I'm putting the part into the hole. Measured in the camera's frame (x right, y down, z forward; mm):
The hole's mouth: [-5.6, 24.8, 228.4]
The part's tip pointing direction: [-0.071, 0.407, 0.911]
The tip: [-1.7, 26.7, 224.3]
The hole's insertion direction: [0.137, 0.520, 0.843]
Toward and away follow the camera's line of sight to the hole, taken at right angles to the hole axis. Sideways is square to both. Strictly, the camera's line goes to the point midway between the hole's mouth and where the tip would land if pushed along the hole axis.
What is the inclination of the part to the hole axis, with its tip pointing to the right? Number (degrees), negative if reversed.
-9
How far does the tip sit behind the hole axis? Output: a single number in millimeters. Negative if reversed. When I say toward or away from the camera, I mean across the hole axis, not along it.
-4.9
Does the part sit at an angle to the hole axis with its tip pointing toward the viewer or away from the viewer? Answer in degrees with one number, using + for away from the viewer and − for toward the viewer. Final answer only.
11
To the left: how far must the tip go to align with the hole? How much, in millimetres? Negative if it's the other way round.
2.8
